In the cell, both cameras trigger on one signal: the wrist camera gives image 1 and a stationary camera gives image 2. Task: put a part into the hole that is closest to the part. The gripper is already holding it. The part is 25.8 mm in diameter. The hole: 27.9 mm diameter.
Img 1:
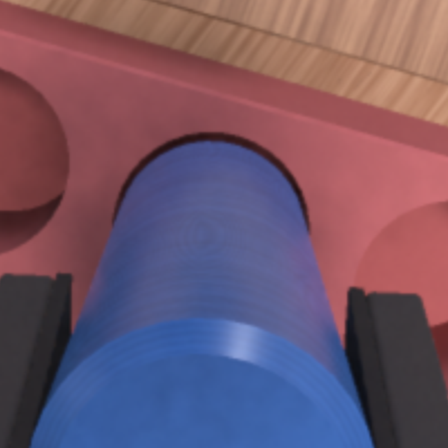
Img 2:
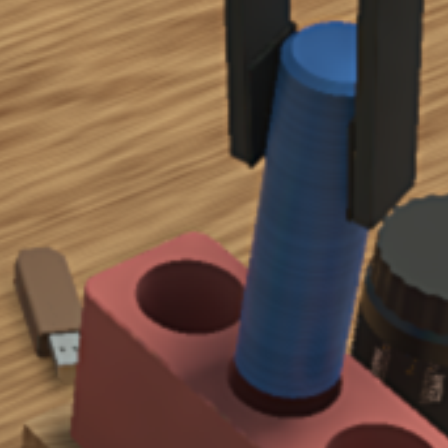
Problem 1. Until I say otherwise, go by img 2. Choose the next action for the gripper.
It's lined up and straight, so guide it straight in.
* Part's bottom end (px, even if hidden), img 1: (210, 231)
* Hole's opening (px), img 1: (210, 229)
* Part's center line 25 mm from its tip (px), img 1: (209, 274)
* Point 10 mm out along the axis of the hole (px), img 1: (210, 245)
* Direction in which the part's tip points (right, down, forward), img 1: [0.05, -0.09, 1.00]
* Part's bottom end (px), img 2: (287, 366)
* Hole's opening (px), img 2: (284, 378)
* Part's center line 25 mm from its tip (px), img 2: (301, 288)
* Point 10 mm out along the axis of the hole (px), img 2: (289, 347)
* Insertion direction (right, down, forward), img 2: [-0.03, 0.68, 0.73]
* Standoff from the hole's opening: 4 mm
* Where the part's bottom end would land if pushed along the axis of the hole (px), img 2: (285, 377)
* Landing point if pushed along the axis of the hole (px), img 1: (210, 226)
